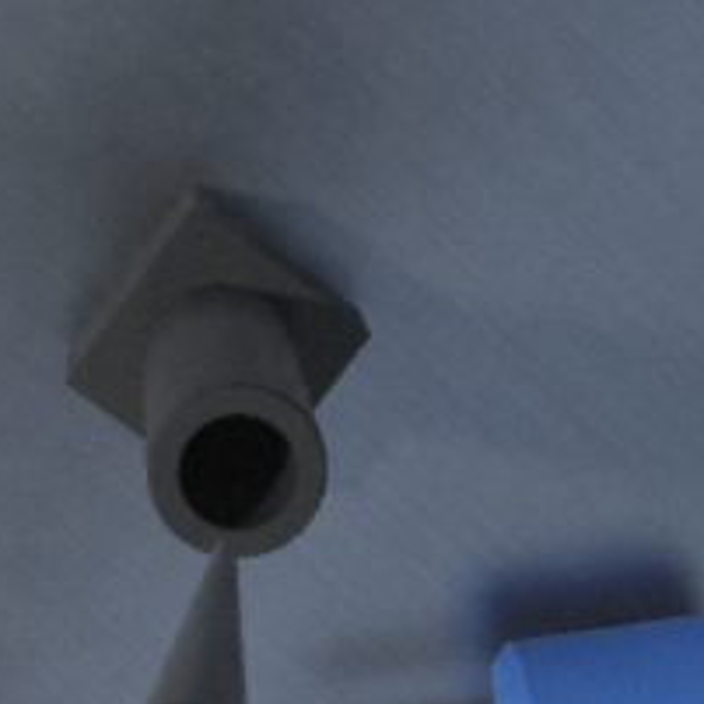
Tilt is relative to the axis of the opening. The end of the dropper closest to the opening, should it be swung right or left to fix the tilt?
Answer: It should be swung left.

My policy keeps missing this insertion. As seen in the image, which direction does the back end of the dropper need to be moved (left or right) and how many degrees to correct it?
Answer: Right, 6 degrees

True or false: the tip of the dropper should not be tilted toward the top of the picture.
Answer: True

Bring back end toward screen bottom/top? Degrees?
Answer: Toward screen top, 4°

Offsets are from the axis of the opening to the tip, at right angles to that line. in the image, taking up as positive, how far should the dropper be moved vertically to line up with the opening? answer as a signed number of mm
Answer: +3 mm

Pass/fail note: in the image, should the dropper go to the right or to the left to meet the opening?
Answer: To the right

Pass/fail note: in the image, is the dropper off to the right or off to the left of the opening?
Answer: Off to the left

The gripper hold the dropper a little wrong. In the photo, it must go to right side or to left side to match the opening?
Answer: Right side
